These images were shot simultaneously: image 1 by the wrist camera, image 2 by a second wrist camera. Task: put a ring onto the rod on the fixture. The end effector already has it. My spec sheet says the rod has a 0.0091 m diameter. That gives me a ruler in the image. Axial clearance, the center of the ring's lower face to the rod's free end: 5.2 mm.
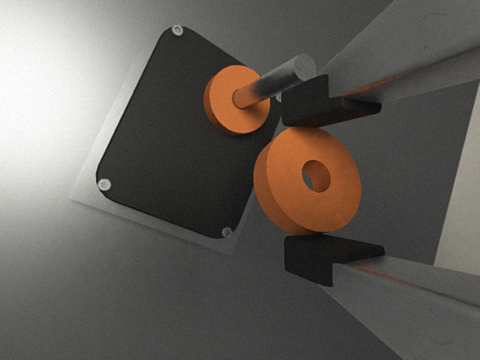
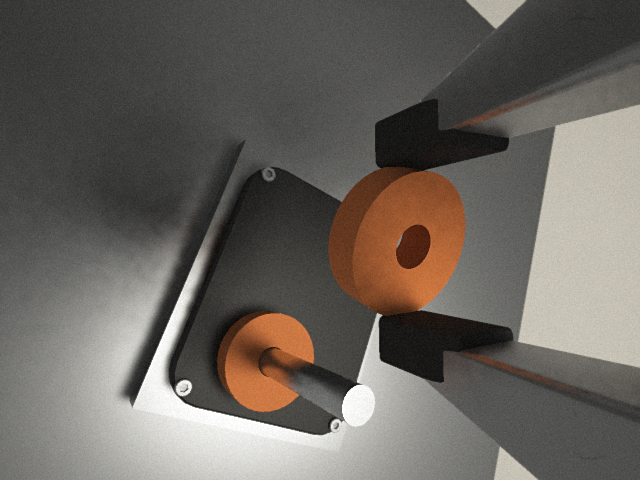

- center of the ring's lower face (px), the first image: (299, 184)
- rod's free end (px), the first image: (305, 67)
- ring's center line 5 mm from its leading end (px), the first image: (308, 179)
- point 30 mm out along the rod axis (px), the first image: (382, 29)
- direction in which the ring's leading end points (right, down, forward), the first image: [-0.37, 0.30, 0.88]
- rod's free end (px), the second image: (358, 405)
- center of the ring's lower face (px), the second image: (386, 236)
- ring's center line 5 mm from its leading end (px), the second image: (401, 242)
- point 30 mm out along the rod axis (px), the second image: (465, 459)
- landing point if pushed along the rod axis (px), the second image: (372, 237)
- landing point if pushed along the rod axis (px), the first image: (290, 184)

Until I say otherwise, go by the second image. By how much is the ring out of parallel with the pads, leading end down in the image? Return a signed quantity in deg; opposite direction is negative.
-16

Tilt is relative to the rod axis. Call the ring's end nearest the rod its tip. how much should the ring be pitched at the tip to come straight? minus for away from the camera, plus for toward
-7°

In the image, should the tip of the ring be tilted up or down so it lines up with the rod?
down

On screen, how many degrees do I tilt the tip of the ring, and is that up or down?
17°, down

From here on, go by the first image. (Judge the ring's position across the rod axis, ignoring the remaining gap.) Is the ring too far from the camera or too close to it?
Too close to the camera, by 15 mm.

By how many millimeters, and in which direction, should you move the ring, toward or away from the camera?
15 mm away from the camera

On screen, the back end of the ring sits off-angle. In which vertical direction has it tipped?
Up
